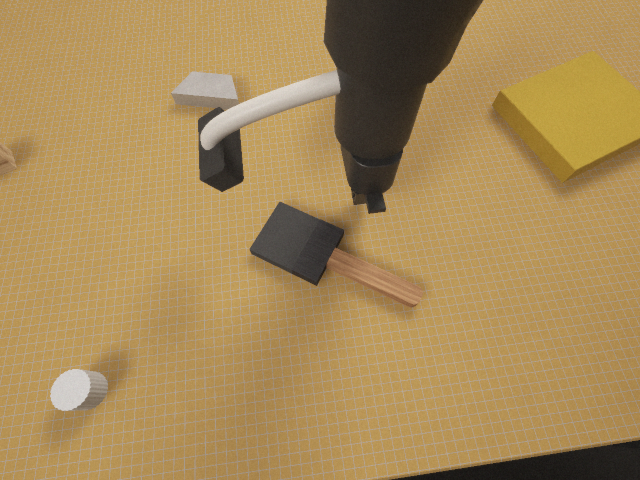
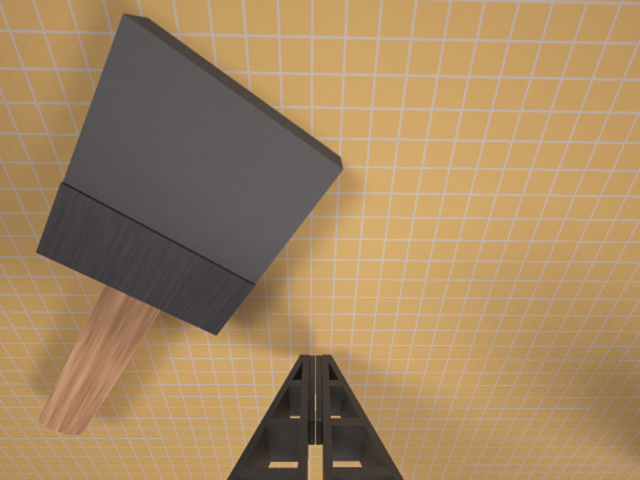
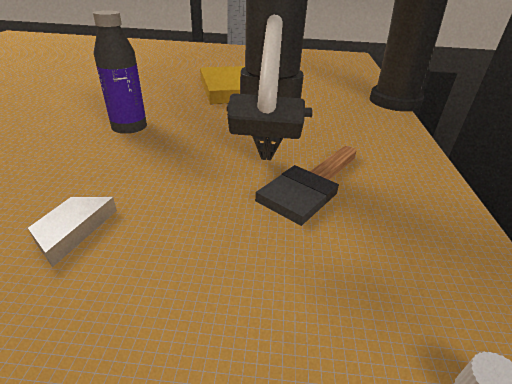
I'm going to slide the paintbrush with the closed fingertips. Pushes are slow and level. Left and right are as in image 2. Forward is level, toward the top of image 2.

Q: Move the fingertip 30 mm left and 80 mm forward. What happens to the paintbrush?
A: It slides, and turns counterclockwise by about 25° (seen from above).

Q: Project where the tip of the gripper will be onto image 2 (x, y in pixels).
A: [200, 162]

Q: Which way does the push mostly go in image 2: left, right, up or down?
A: up

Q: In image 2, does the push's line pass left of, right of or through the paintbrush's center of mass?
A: Right of it
